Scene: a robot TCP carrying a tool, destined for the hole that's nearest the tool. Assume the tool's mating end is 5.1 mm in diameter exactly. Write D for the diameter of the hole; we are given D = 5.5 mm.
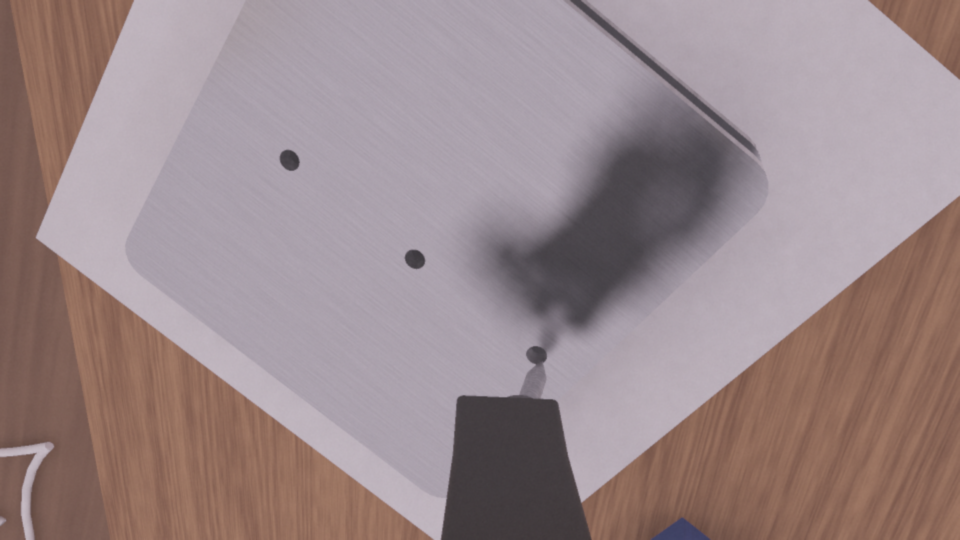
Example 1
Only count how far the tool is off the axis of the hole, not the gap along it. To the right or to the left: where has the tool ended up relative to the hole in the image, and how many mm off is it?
To the right, 2 mm
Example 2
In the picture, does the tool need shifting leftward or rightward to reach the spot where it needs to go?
It needs shifting leftward.
